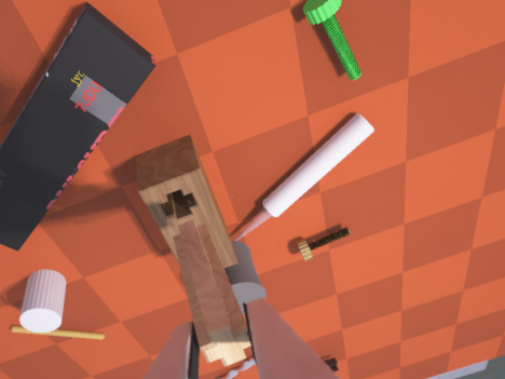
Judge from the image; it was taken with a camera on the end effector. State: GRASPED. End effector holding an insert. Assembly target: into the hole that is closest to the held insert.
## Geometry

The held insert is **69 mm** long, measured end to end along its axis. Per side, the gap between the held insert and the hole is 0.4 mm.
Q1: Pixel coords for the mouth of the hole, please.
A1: (178, 205)
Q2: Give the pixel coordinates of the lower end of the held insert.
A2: (191, 235)
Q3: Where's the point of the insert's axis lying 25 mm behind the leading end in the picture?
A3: (201, 266)
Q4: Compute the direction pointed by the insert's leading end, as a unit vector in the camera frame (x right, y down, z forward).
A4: [-0.19, -0.50, 0.85]
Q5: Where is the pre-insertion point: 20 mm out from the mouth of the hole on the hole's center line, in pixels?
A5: (183, 232)
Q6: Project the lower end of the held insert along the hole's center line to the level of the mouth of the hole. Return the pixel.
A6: (184, 202)
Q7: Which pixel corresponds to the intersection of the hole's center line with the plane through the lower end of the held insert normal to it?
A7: (185, 239)
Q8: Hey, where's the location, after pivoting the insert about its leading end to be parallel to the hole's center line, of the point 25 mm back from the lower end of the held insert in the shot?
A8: (200, 277)
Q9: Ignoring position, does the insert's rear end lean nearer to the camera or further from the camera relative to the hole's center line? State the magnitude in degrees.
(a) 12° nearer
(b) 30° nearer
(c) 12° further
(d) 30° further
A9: a
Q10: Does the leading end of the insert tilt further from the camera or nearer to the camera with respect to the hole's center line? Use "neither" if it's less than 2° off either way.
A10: Further
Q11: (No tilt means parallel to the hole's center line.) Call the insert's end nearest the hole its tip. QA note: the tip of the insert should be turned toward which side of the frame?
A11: Right
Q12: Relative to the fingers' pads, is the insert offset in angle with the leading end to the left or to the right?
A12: Left
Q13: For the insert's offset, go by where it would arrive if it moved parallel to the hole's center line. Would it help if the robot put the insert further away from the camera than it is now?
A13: Yes
